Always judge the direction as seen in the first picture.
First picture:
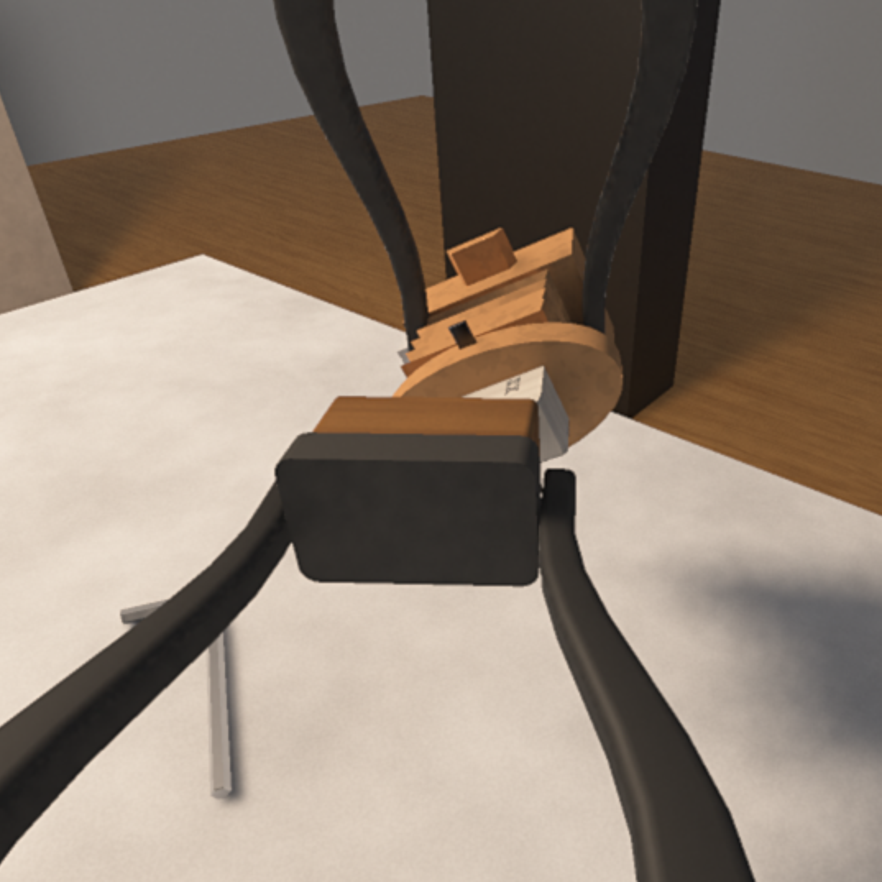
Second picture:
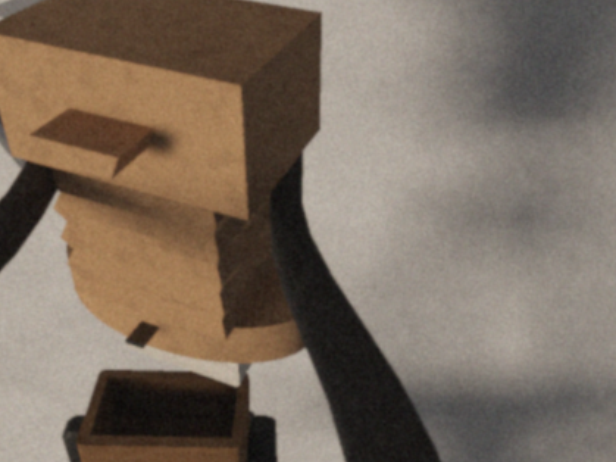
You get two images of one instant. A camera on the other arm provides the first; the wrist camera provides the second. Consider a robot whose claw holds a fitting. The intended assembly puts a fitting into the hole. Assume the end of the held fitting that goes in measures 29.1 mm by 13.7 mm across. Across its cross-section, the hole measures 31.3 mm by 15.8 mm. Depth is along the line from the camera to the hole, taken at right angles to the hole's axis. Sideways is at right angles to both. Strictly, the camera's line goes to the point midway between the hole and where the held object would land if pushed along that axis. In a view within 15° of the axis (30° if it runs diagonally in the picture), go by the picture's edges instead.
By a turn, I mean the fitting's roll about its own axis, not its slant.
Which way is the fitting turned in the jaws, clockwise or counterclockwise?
Counterclockwise

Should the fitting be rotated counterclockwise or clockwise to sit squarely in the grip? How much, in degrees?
22° clockwise

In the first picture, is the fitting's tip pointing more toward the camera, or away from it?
Toward
